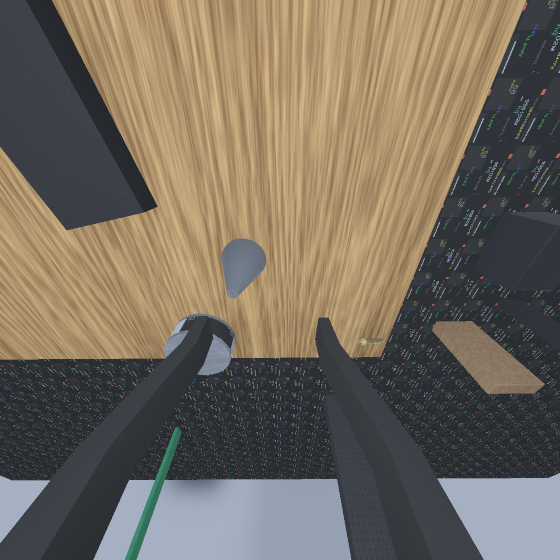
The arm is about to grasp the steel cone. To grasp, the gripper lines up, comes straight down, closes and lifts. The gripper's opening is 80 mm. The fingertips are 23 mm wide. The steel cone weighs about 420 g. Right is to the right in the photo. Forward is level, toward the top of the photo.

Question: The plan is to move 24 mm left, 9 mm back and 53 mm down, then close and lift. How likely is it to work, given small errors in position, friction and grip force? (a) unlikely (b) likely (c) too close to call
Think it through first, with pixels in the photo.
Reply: Open fingertips: [204, 295] and [284, 296]
Their height above the table: 43 mm
Way in: clear.
The fingers overlap it by 13 mm from their tips.
They meet a corner or a slope.
That's too steep for friction to hold.
Answer: a

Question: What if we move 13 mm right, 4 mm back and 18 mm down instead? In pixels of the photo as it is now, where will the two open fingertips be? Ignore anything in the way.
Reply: [233, 315] and [328, 316]

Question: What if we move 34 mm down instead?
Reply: [221, 300] and [310, 301]

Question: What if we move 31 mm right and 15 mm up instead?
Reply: [249, 343] and [364, 344]

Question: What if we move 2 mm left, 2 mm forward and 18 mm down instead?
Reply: [214, 310] and [311, 311]
